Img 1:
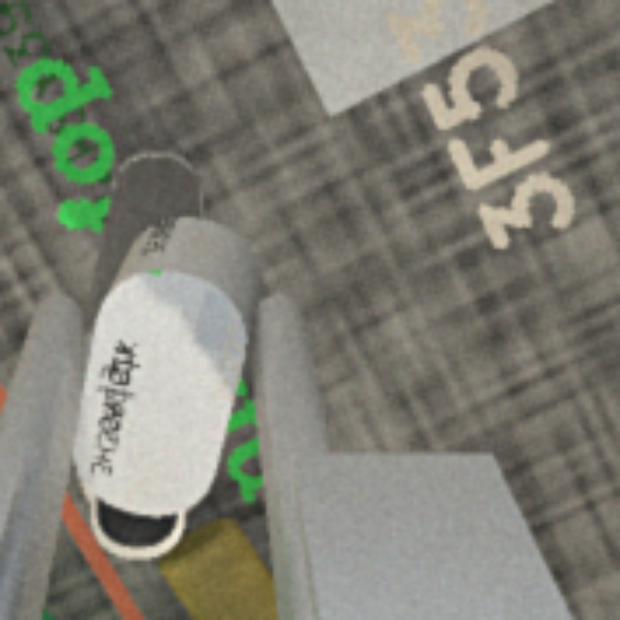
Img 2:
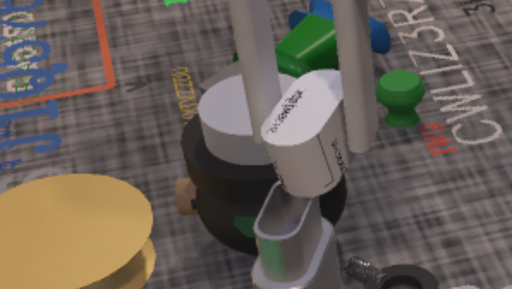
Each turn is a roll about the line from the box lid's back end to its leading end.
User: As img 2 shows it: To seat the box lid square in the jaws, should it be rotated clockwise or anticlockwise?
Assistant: Anticlockwise

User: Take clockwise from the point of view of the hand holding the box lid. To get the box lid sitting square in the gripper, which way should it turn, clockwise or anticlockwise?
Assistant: Anticlockwise

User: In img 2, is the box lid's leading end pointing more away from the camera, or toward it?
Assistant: Away

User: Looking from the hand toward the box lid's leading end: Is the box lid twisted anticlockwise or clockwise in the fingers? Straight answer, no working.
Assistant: Clockwise
